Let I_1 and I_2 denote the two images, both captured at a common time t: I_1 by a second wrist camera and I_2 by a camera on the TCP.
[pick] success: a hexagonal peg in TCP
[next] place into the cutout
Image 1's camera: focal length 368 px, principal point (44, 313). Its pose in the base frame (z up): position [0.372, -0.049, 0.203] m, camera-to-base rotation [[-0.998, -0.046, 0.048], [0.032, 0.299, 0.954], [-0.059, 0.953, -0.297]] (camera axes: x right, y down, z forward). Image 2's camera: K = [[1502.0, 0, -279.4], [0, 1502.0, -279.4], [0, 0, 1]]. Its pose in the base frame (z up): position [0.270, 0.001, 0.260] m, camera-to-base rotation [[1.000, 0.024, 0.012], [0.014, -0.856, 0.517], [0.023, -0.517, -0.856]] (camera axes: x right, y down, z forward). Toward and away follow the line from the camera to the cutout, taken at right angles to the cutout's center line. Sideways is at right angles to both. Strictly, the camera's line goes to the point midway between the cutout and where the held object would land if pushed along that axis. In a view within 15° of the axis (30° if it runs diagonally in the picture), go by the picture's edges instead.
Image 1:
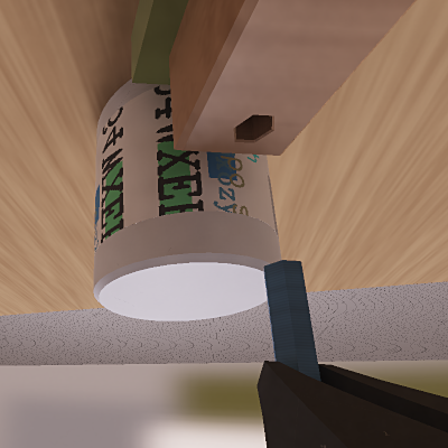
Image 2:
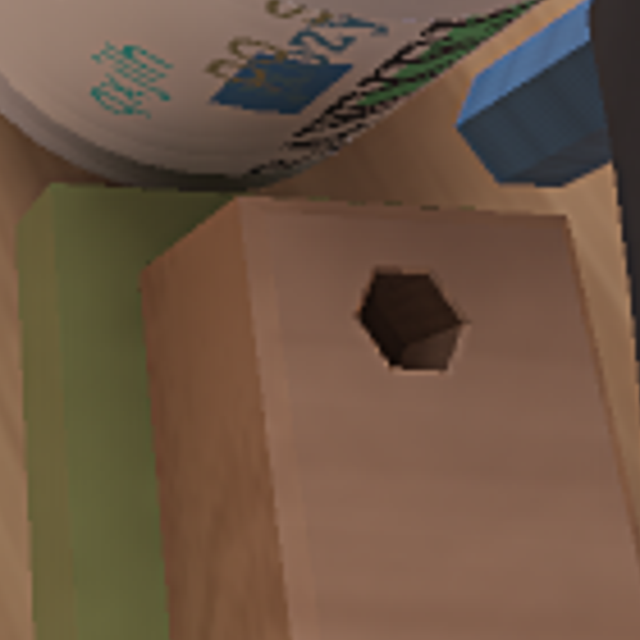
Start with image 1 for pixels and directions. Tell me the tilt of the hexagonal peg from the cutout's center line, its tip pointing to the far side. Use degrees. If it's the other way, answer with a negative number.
0
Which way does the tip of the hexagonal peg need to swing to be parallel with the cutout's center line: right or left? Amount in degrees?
0°
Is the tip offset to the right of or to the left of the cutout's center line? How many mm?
2 mm right
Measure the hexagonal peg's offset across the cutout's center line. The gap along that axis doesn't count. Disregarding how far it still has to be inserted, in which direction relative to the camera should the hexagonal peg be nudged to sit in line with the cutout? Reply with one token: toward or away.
toward
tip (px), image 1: (281, 266)
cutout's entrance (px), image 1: (253, 129)
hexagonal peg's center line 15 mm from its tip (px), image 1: (291, 331)
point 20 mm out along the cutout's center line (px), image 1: (263, 202)
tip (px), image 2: (515, 132)
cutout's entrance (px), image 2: (412, 319)
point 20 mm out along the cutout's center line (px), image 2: (532, 269)
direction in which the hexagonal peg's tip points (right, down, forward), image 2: [-0.02, 0.52, 0.86]
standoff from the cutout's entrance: 32 mm
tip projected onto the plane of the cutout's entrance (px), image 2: (329, 242)
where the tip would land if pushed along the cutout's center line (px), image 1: (264, 148)
